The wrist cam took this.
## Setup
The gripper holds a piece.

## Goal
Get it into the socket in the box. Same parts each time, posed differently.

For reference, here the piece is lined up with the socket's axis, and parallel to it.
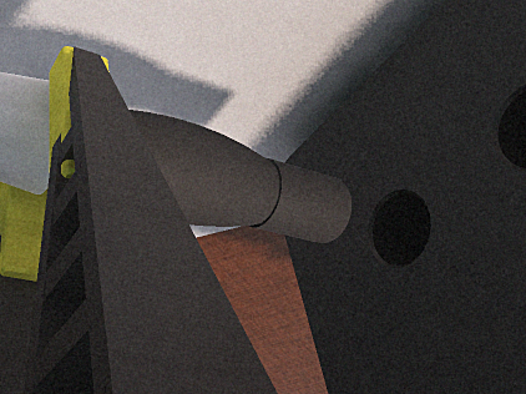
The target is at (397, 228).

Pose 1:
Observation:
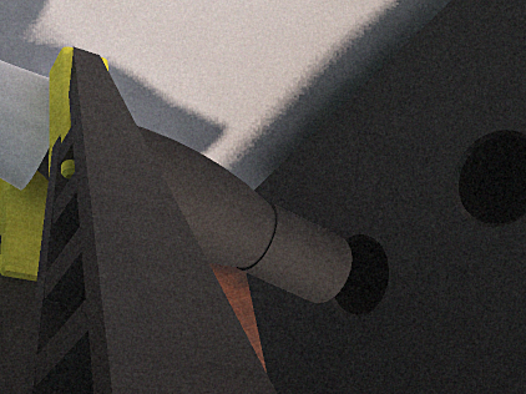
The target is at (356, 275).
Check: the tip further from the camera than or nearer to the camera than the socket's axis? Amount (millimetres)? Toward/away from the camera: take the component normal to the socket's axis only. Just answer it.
4.5 mm nearer

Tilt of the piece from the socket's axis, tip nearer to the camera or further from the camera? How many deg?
7° nearer
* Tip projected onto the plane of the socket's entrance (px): (373, 281)

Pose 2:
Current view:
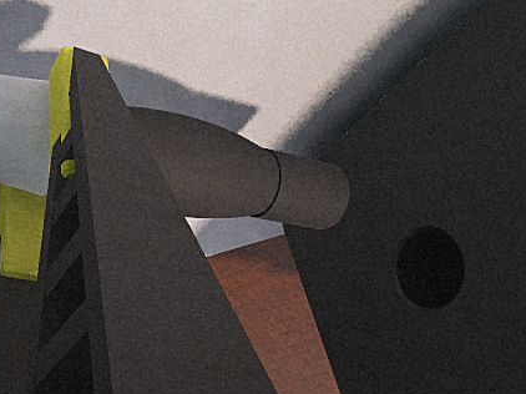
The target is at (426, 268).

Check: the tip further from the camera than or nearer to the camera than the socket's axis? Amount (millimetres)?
10.9 mm further

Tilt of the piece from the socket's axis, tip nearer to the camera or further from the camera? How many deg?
1° nearer
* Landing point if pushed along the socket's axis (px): (387, 208)

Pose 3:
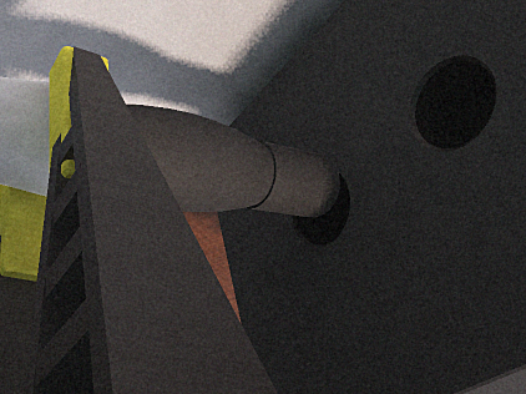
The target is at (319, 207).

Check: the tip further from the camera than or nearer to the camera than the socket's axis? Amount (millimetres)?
1.6 mm further

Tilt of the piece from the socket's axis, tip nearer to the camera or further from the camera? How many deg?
3° further
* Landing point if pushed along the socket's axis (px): (318, 186)

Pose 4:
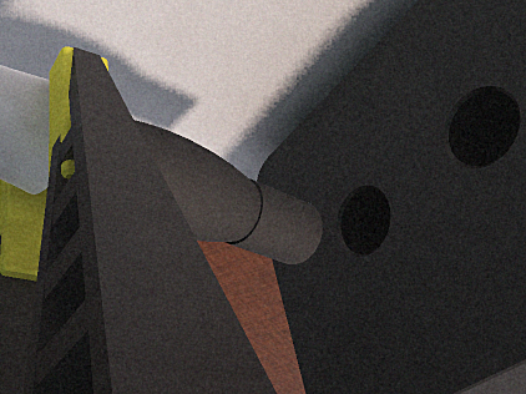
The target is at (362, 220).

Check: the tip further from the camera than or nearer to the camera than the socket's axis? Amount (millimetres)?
6.4 mm nearer

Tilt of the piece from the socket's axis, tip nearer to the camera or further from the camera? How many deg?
6° further
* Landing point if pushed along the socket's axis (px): (377, 252)
